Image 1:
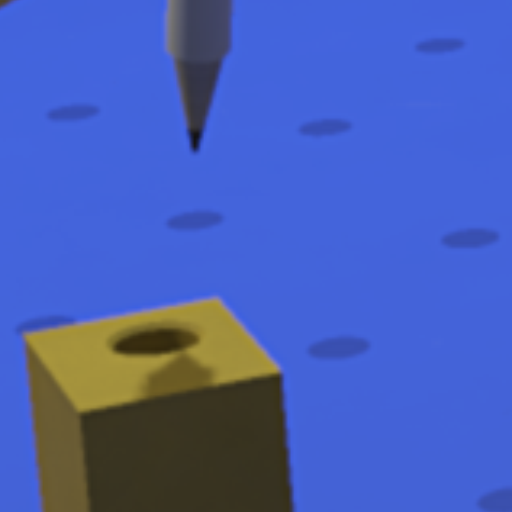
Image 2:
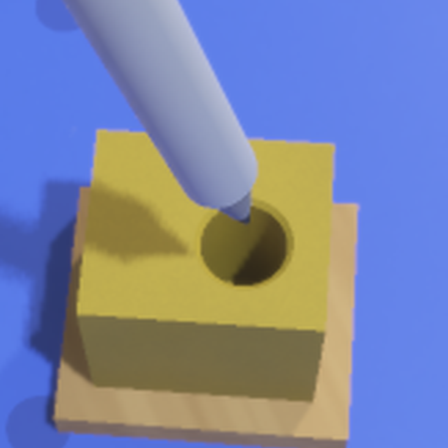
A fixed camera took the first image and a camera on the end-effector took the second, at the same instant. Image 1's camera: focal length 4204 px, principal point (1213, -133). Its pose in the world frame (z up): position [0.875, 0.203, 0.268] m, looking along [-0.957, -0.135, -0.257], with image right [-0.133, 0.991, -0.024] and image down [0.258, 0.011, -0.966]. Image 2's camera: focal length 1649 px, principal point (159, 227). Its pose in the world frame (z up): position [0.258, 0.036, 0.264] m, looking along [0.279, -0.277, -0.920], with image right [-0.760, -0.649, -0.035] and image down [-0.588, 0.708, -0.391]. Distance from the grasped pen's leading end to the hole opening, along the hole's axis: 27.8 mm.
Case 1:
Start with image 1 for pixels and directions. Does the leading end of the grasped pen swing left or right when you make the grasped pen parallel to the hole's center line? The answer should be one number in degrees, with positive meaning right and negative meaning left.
6
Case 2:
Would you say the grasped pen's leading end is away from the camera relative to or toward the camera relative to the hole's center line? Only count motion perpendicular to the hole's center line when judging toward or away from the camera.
Away
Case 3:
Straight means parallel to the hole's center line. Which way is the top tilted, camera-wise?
Toward the camera.
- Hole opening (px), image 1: (155, 338)
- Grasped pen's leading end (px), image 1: (194, 151)
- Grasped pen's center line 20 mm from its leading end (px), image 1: (199, 31)
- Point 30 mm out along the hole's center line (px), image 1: (137, 147)
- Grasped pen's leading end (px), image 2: (246, 220)
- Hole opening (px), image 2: (243, 243)
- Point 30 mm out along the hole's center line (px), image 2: (246, 153)
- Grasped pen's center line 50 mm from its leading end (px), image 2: (149, 50)
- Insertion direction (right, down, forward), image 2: [0.03, 0.39, 0.92]
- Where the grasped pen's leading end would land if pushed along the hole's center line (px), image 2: (243, 297)
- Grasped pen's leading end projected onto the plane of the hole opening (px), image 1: (210, 326)
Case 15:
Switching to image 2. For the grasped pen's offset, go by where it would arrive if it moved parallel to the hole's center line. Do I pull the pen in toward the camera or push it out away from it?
Push it out away from the camera, 8 mm.
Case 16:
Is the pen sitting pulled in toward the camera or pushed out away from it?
Pulled in toward the camera, 8 mm.
